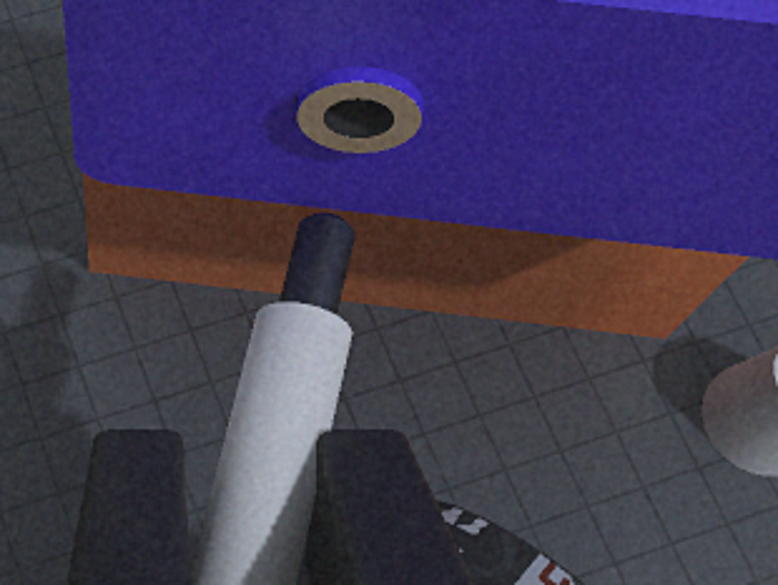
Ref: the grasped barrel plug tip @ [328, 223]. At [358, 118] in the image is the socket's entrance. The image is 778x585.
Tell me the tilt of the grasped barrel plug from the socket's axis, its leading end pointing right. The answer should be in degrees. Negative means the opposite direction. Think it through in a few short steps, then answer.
Leading end at [328, 223]
30 mm back along its center line: [257, 518]
If it were straight, that would be at [302, 526]
The difference has a component of 45.0 px left
At about 11.53 px/mm, that's 45.0 / 11.53 = 3.9 mm
Its back end leans asin(3.9 / 30) = 7° that way, so its leading end points right
Answer: 7

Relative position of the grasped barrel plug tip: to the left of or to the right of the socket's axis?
left

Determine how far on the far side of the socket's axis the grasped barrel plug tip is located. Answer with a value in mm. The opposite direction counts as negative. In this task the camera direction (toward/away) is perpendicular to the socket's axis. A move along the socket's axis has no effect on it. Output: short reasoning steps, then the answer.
Leading end at [328, 223], socket at [358, 118]
Gap along the axis ≈ 1.7 mm
Pushed straight in, it lands at [329, 207]
Its miss has a component of 90.2 px to the far side
Scale that way ≈ 6.01 px/mm
Offset = 90.2 / 6.01 = 15.0 mm
Answer: 15.0
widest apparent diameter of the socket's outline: 71 px
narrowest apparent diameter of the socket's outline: 40 px
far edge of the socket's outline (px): [356, 138]
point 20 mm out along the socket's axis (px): [341, 335]
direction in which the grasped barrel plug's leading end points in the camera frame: [0.26, -0.91, 0.32]
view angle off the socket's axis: 56°
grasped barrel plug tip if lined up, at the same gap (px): [357, 136]
